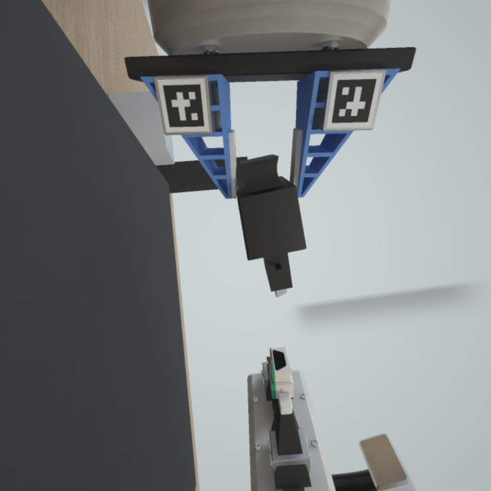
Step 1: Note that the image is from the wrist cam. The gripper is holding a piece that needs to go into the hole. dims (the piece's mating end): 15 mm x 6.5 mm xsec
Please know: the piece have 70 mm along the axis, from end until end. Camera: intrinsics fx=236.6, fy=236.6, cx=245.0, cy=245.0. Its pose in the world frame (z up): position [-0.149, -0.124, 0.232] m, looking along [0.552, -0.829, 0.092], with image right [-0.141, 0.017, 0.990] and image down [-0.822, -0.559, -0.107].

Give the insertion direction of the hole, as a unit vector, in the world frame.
[-0.53, -0.85, 0.03]

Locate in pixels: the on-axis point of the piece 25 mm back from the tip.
[273, 249]

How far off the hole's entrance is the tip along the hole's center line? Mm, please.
58.6 mm

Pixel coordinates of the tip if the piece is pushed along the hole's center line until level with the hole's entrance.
[282, 362]

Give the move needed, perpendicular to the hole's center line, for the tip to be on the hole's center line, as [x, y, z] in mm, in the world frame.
[2.2, -1.4, -1.1]

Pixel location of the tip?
[279, 288]

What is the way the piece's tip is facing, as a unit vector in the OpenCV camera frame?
[0.20, 0.89, 0.40]

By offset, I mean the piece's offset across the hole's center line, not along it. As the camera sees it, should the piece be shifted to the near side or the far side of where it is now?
the far side

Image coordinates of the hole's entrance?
[279, 359]

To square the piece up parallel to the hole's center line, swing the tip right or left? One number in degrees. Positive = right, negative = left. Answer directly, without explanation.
-6

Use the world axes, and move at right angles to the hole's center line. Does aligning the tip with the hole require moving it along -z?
Yes

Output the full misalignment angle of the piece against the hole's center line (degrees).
7
